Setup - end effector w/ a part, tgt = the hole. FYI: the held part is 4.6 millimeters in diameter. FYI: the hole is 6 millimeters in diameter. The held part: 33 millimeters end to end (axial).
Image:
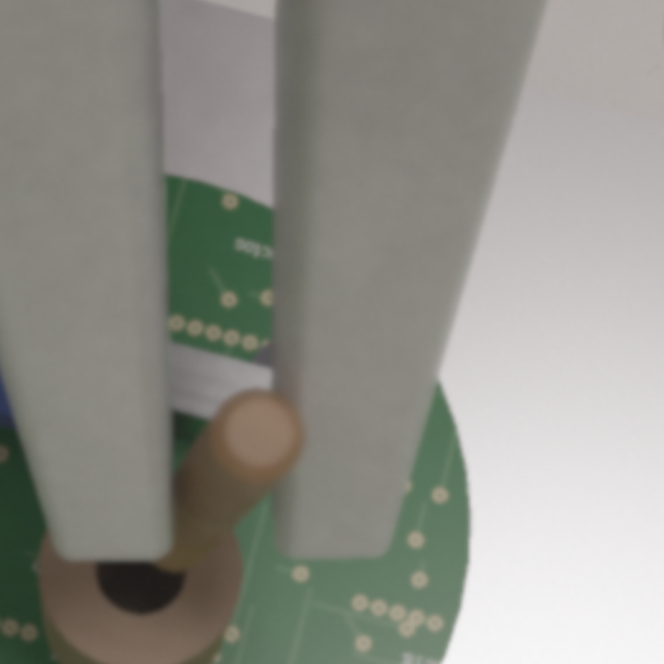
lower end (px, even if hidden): (174, 536)
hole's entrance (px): (141, 570)
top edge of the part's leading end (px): (175, 510)
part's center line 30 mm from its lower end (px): (250, 444)
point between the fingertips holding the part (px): (222, 503)
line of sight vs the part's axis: 11 degrees
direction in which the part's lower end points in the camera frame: [-0.14, 0.14, 0.98]
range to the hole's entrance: 14.1 cm
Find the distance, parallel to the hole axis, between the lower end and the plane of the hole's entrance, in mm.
Unclear from nearly end-on: probably 0 to 8 mm. A side view would help.
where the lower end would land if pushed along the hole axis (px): (171, 554)
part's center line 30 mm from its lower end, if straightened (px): (198, 405)
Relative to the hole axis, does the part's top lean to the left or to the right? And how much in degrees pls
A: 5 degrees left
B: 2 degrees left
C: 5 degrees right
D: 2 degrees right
C
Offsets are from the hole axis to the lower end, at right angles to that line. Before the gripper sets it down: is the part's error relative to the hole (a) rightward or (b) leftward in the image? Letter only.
a
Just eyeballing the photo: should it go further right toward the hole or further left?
It should go further left.
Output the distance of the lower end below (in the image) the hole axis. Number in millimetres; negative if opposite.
-1.1
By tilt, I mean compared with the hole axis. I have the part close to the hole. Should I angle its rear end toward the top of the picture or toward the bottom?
Top
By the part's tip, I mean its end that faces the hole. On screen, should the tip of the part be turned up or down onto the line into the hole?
down
